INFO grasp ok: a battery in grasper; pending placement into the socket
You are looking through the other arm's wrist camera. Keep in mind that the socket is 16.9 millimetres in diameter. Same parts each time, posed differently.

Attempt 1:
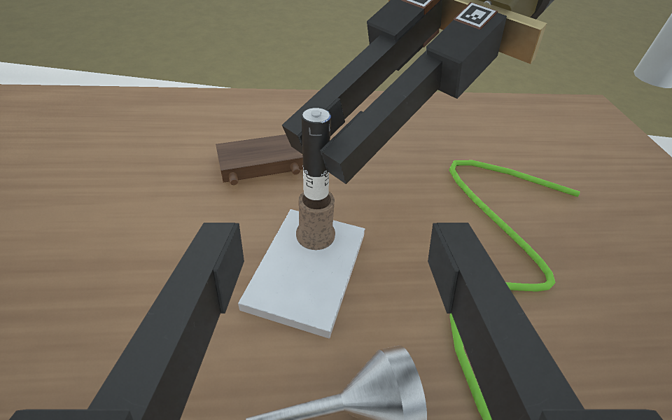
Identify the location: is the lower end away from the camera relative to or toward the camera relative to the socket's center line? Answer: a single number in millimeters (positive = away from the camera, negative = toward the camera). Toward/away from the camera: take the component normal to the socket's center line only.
0

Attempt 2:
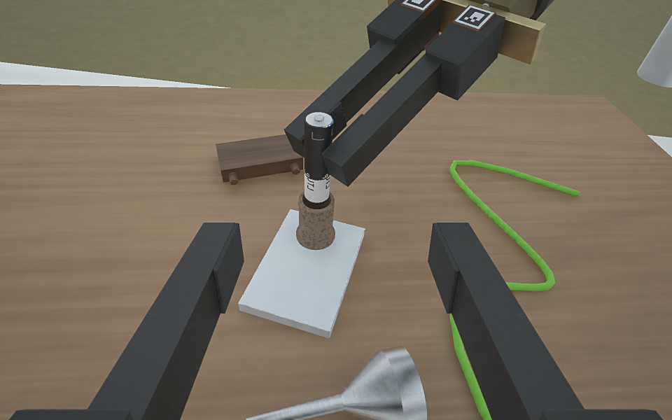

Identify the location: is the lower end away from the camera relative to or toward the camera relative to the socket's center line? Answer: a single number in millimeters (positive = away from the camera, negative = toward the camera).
0

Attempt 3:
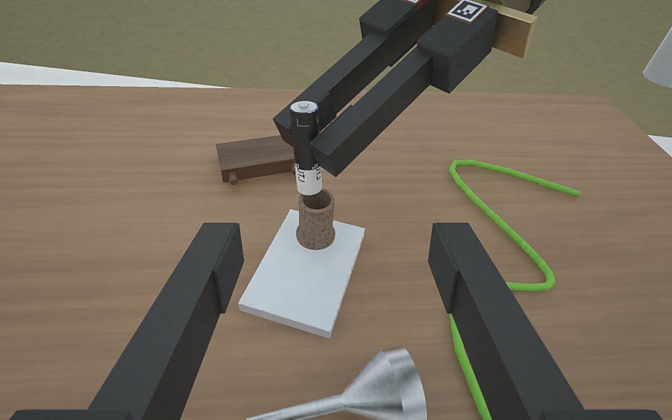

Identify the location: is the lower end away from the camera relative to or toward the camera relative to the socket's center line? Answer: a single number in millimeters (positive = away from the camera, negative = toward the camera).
2

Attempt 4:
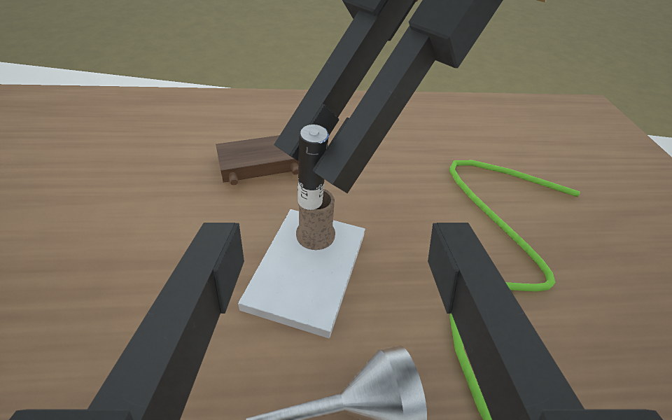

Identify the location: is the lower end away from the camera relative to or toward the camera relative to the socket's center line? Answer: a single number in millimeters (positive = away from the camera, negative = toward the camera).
-2
